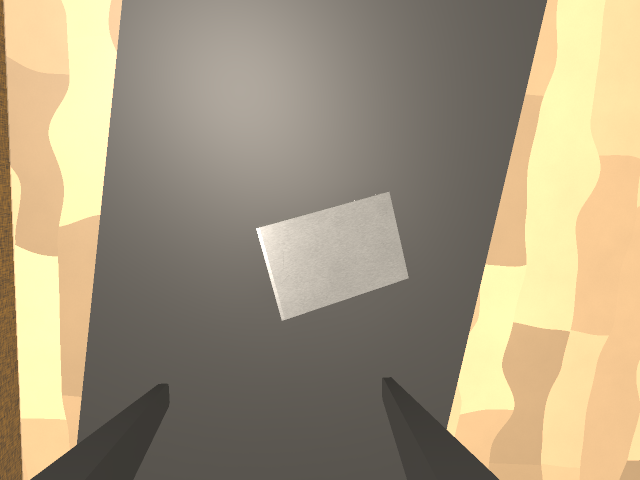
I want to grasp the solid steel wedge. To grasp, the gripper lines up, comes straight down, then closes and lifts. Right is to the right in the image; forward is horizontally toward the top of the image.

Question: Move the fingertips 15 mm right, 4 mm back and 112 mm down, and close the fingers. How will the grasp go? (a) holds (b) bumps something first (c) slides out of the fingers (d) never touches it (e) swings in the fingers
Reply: c

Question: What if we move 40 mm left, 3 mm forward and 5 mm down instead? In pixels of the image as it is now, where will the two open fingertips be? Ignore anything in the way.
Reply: (61, 381) and (272, 375)

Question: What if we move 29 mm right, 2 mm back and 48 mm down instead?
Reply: (264, 344) and (423, 340)
